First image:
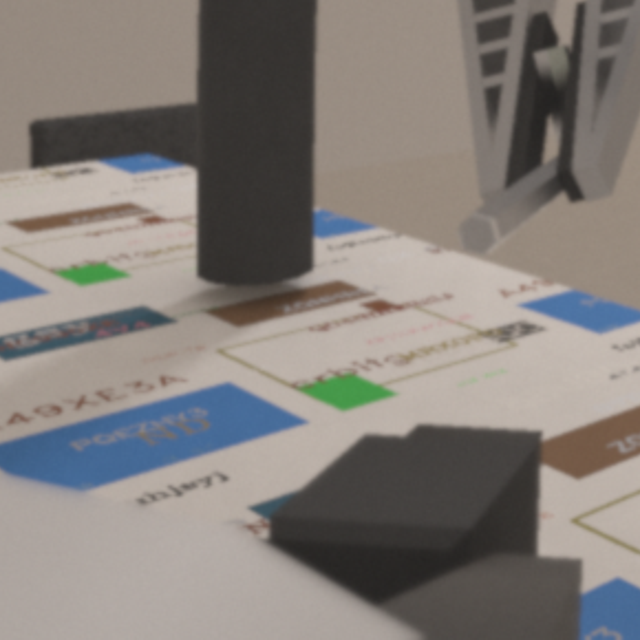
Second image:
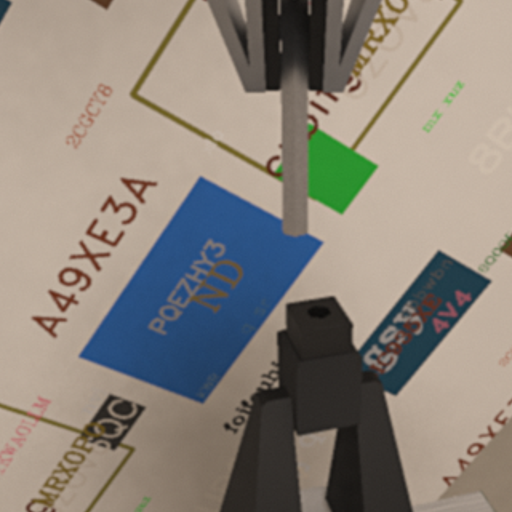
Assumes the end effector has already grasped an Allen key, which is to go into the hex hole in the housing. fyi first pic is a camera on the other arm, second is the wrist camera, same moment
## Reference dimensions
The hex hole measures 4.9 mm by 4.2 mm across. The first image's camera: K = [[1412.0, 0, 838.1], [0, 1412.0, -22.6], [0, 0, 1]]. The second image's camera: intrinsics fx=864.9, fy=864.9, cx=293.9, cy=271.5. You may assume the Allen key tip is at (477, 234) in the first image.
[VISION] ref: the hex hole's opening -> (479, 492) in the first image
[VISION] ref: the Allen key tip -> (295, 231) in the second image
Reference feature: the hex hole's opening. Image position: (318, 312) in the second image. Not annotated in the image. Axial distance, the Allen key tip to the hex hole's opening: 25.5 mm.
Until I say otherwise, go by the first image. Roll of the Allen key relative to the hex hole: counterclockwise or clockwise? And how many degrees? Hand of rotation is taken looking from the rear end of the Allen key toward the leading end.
16.4 degrees clockwise

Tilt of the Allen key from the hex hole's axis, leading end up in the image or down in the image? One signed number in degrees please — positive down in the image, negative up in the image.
1.8

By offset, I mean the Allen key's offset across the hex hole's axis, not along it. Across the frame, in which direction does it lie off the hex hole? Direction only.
left

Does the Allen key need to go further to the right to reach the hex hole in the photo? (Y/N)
Y

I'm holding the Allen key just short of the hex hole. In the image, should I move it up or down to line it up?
down

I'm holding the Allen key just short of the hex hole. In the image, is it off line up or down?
up
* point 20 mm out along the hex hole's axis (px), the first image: (545, 411)
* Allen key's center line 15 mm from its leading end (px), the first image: (520, 203)
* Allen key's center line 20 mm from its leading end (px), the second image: (294, 110)
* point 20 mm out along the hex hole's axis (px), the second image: (318, 216)
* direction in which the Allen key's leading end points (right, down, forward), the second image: [0.00, 0.86, 0.51]
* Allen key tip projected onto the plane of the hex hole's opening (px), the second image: (296, 363)
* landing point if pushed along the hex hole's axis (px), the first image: (377, 297)

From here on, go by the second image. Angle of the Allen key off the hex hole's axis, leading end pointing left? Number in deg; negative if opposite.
0.4
